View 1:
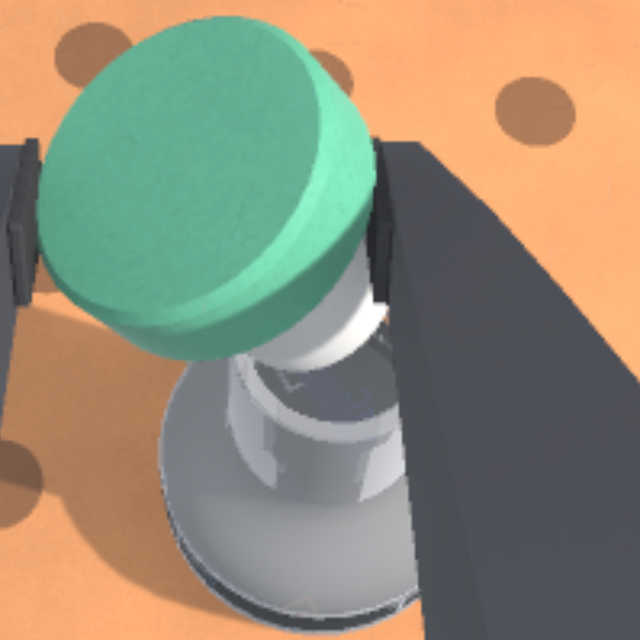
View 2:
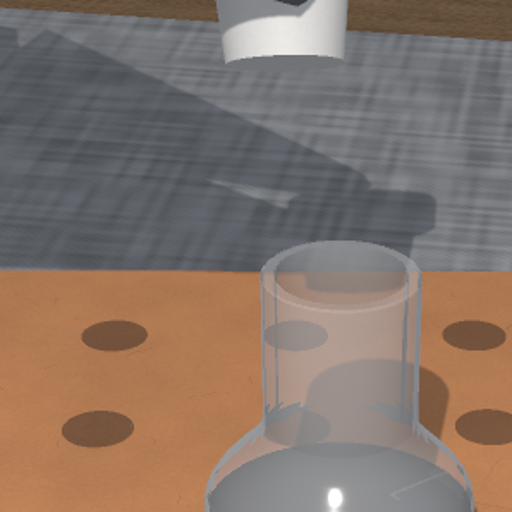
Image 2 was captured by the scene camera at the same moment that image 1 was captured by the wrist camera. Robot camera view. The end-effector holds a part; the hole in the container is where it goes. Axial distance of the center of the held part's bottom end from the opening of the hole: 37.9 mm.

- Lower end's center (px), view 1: [310, 282]
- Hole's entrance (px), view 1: [338, 335]
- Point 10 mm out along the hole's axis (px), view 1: [343, 306]
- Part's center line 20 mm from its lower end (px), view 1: [223, 204]
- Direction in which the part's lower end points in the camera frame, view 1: [0.45, 0.45, 0.77]
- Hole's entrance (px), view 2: [341, 273]
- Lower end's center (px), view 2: [285, 63]
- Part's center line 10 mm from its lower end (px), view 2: [282, 4]
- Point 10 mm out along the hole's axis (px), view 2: [341, 223]
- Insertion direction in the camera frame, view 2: [-0.04, 0.85, 0.52]
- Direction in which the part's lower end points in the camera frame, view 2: [0.04, 1.00, 0.07]
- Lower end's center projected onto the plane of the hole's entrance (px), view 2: [287, 263]
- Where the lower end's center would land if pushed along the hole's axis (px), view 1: [298, 400]
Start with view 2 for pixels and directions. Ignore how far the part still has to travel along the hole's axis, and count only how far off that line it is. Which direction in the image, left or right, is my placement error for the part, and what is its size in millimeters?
Left, 10 mm
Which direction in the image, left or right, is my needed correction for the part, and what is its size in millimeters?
Right, 10 mm
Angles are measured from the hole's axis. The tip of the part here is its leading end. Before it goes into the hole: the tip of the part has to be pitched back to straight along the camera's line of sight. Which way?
Away from the lens
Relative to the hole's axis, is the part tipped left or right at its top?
Left
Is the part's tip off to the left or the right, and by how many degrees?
The right, 2°
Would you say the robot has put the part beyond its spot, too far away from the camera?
Yes
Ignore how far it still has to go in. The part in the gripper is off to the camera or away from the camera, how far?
Away from the camera, 4 mm.
